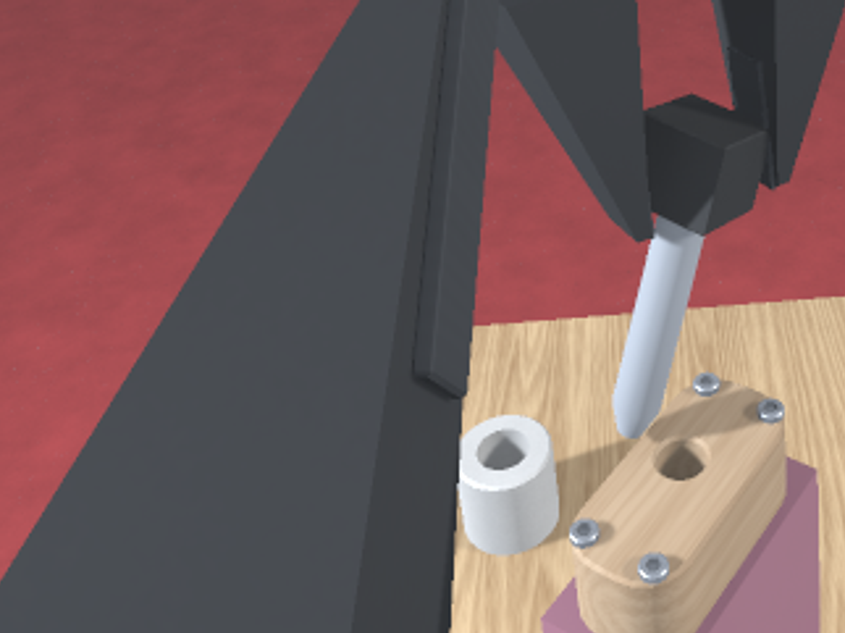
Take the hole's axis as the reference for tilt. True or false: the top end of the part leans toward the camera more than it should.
False

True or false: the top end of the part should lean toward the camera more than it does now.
True

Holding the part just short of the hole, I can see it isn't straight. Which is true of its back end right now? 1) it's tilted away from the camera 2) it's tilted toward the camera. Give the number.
1

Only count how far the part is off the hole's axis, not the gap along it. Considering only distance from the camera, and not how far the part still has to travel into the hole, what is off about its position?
It is too far from the camera

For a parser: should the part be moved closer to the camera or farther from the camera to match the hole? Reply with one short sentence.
It should be moved closer to the camera.

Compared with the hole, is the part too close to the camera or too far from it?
Too far

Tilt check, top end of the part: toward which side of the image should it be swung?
Left

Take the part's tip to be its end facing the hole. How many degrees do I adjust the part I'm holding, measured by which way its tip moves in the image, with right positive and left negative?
17°

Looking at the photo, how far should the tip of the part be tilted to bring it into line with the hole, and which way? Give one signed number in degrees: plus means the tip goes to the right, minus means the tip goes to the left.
17°

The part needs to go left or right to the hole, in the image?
Right
